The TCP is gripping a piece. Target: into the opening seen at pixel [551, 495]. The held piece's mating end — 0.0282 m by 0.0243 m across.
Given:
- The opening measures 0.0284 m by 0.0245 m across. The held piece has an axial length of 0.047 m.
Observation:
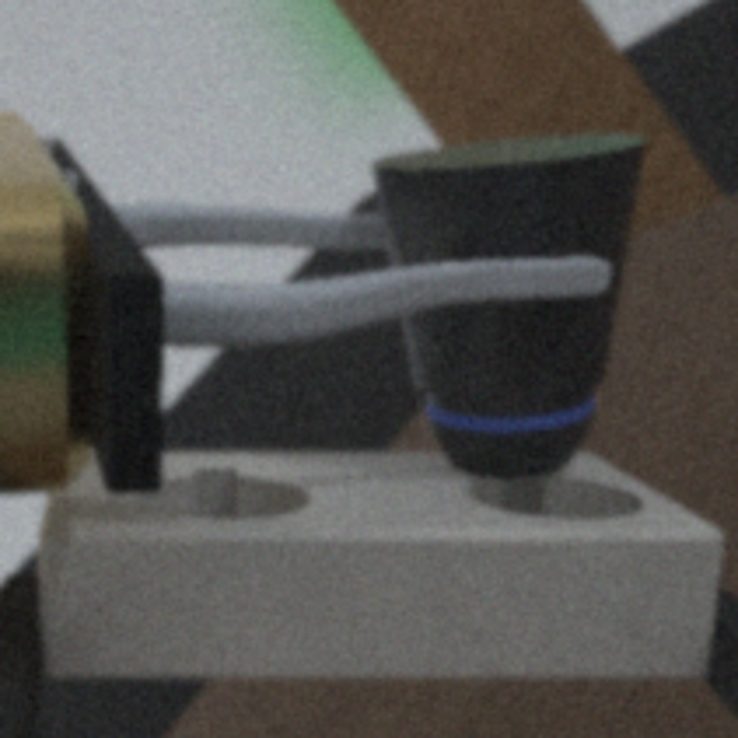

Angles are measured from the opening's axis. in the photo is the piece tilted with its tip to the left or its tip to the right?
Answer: right

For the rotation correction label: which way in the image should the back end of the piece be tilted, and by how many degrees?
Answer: Right, 5°

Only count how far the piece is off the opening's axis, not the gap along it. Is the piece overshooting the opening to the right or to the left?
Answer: left

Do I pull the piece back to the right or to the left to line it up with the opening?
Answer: right

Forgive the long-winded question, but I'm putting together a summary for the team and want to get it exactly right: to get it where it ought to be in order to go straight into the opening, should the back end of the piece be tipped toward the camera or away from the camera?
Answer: Away

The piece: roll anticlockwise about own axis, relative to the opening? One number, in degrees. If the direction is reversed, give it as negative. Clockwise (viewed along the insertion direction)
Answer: -24

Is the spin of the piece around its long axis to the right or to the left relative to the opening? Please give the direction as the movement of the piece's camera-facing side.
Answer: Left

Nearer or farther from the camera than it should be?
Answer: farther

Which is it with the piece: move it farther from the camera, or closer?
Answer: Move it closer to the camera, 16.0 mm.
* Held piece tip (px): [509, 458]
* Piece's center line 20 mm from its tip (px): [507, 332]
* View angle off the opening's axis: 76°
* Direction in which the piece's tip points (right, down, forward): [0.12, 0.94, 0.31]
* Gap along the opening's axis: 1.5 mm
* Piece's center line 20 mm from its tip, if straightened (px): [519, 330]
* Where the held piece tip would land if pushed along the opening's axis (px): [509, 467]
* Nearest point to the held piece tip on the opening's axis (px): [552, 485]
